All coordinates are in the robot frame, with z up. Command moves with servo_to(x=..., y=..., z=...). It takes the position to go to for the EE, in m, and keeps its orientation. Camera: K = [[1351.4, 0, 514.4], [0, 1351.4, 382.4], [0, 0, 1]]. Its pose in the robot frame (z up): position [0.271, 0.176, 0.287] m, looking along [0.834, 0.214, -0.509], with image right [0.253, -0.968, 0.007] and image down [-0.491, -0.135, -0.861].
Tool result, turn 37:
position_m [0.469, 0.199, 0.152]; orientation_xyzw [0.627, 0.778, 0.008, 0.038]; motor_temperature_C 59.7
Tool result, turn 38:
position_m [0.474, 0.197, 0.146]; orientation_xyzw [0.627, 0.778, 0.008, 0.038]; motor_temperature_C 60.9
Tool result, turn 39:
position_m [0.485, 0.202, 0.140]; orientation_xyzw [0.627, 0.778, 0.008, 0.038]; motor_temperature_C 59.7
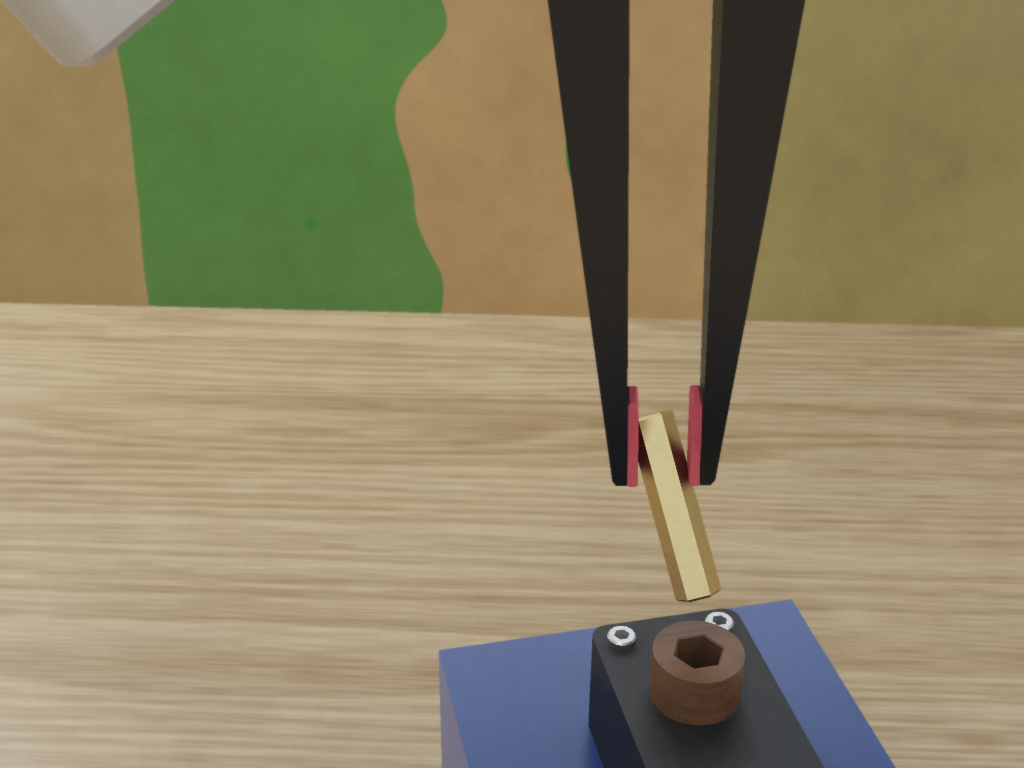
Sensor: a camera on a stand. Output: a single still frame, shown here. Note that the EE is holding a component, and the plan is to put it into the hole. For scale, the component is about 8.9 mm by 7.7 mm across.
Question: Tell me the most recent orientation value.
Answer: [0.627, 0.778, 0.008, 0.038]
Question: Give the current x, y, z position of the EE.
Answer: [0.485, 0.202, 0.140]
